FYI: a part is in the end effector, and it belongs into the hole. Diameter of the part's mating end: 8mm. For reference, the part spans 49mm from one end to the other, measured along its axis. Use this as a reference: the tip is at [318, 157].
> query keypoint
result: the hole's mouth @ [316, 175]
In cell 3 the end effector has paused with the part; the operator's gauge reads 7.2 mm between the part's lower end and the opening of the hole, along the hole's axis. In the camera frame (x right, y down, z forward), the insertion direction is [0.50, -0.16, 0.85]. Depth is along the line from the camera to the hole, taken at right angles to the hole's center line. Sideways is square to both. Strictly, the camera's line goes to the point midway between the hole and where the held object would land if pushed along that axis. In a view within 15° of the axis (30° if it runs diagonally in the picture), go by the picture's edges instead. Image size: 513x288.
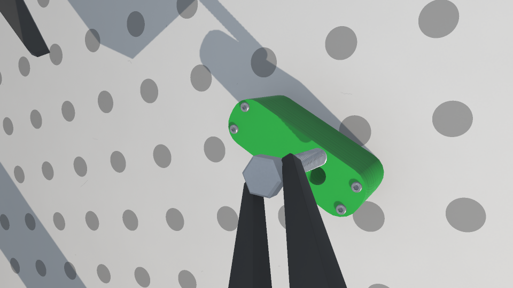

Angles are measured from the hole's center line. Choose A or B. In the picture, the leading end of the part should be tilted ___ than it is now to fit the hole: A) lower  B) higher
B

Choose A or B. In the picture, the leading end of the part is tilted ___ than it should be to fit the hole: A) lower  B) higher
A

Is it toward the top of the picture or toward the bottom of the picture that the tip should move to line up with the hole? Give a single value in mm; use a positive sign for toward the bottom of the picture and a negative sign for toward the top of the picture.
6.5

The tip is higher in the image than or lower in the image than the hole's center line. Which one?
higher

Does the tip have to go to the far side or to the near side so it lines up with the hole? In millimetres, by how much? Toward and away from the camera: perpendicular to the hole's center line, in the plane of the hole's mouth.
far side, 8.6 mm

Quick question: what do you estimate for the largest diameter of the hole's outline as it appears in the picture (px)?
20 px

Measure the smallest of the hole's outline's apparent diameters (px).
17 px

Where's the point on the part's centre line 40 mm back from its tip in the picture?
[273, 172]

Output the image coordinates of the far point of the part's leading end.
[311, 161]

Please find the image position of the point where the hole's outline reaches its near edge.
[324, 171]

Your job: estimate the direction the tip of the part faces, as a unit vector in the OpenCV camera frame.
[0.51, -0.10, 0.86]

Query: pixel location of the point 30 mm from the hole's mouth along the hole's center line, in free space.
[287, 193]

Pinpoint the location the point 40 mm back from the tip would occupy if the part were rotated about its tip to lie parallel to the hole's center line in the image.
[274, 179]

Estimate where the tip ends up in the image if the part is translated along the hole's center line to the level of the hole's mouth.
[324, 154]

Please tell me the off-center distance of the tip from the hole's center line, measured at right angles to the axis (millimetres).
10.8 mm
